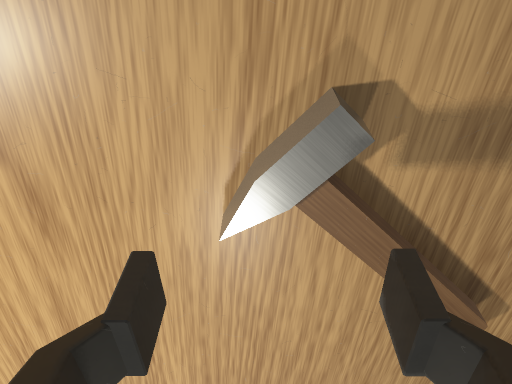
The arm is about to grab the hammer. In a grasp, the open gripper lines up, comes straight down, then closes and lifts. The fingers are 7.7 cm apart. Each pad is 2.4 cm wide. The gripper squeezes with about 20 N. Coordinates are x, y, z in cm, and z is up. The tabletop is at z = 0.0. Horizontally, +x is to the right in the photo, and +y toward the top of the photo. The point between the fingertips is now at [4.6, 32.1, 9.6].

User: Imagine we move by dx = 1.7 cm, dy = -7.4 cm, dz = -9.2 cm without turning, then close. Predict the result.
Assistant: A finger hits the hammer on the way in.

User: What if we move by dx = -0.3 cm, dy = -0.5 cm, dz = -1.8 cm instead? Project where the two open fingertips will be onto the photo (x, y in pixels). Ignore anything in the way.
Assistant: [167, 252] and [362, 250]
